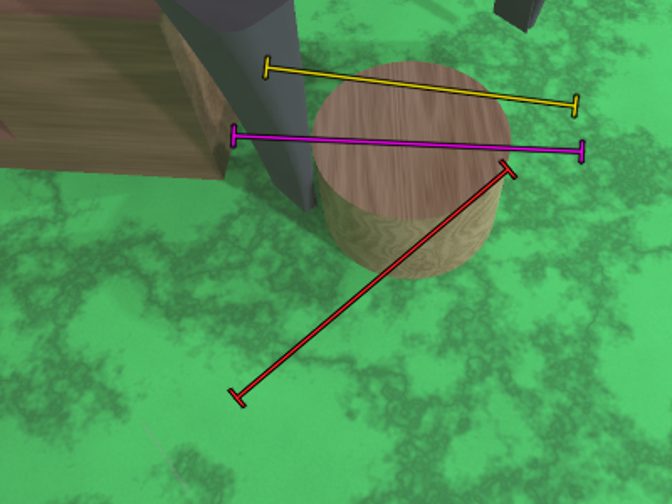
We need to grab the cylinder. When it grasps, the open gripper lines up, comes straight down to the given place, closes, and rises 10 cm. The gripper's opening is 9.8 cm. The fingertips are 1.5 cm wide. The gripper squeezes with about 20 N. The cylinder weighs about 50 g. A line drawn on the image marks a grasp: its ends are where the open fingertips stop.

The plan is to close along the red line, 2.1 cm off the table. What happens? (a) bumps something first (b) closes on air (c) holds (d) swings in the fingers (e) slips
a
